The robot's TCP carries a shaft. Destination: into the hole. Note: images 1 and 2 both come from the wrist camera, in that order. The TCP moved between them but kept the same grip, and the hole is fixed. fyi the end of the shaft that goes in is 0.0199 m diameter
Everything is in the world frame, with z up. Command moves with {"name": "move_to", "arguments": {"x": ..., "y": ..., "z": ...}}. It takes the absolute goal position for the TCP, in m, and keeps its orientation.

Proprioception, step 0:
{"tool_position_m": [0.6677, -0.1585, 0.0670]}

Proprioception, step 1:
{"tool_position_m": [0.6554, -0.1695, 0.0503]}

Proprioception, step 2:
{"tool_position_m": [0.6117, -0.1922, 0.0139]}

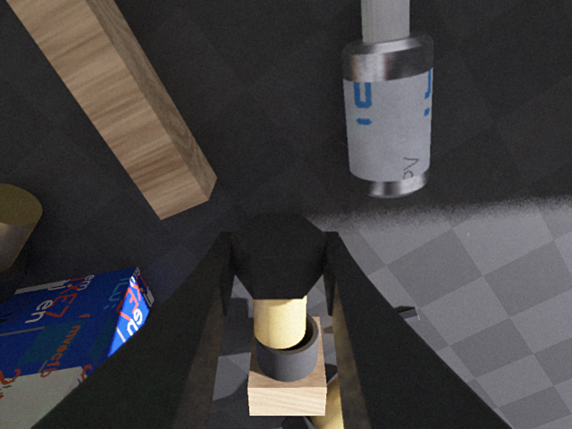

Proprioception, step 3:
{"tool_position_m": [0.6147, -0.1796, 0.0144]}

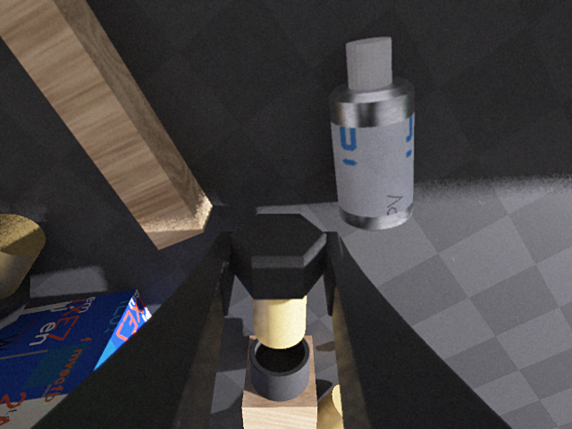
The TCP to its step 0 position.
{"name": "move_to", "arguments": {"x": 0.6677, "y": -0.1585, "z": 0.0670}}
